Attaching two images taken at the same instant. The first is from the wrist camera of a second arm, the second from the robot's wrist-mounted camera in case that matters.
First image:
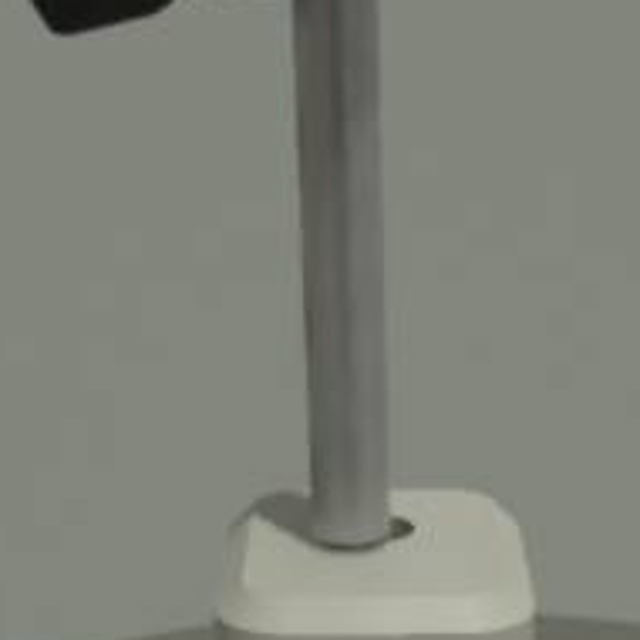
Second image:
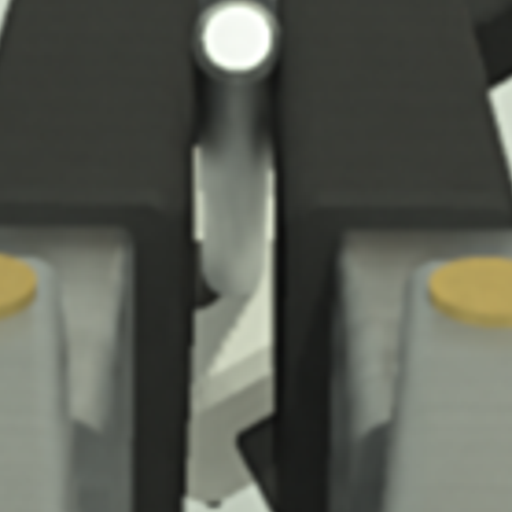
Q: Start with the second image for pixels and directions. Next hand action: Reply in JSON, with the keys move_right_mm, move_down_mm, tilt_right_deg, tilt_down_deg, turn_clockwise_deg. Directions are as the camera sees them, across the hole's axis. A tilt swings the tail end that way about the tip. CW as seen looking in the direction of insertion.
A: {"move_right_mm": -2.9, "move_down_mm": 0.4, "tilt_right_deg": -3, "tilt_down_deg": 1, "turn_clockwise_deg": 0}
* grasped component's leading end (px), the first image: (351, 539)
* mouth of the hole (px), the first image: (369, 528)
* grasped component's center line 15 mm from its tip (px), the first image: (343, 277)
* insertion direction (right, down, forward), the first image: [-0.01, 0.93, 0.38]
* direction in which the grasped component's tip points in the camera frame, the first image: [0.01, 0.90, 0.43]
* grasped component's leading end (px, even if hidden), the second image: (233, 267)
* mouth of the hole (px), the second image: (193, 274)
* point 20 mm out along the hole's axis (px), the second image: (172, 212)
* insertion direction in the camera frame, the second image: [0.03, 0.41, 0.91]
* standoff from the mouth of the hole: 0.2 mm
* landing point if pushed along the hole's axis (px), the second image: (234, 268)
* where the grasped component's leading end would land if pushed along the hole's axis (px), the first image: (351, 543)
